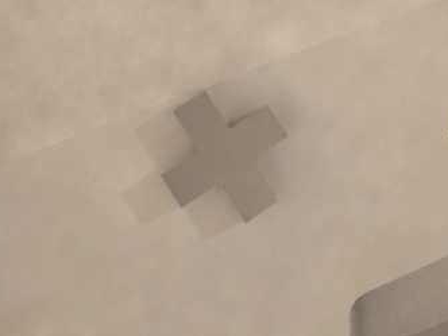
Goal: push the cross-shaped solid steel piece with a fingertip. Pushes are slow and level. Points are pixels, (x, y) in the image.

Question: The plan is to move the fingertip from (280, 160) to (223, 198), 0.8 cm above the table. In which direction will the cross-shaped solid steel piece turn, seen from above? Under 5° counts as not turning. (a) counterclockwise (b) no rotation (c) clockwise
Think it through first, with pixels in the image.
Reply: In the image, it goes mostly left.
The center of mass is at (225, 155).
The push's line passes below the center of mass.
Pushing left, below the center of mass, turns it clockwise.
Answer: c
